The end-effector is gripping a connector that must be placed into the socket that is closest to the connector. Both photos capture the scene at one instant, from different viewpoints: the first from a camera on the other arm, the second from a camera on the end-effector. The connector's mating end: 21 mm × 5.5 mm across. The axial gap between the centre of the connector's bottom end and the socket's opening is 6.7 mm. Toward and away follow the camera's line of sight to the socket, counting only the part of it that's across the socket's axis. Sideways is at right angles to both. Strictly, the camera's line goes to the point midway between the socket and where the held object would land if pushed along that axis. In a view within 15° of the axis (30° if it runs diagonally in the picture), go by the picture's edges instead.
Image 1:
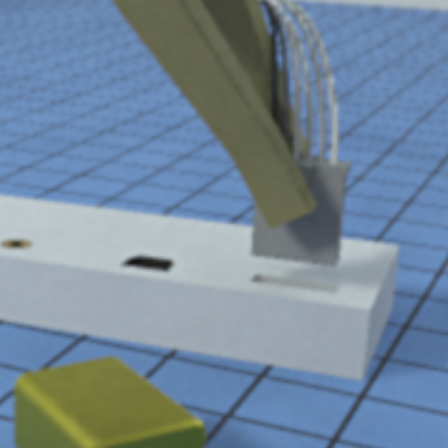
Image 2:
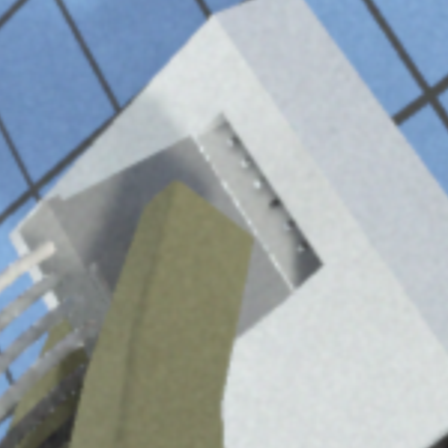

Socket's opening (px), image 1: (295, 283)
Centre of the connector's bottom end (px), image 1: (294, 258)
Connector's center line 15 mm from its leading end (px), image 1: (299, 199)
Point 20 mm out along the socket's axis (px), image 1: (301, 206)
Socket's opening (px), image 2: (257, 198)
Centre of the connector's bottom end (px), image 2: (229, 223)
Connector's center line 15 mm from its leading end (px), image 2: (148, 273)
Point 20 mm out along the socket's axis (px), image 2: (155, 262)
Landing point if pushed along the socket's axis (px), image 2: (260, 203)
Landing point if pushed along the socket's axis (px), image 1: (292, 283)
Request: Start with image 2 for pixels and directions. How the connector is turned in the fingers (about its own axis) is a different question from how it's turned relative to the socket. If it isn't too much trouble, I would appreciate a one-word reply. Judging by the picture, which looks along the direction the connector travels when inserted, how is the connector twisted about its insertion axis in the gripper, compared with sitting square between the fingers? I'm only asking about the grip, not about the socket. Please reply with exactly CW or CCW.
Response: CCW
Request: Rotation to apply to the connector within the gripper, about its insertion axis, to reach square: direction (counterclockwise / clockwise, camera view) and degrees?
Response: clockwise, 3°
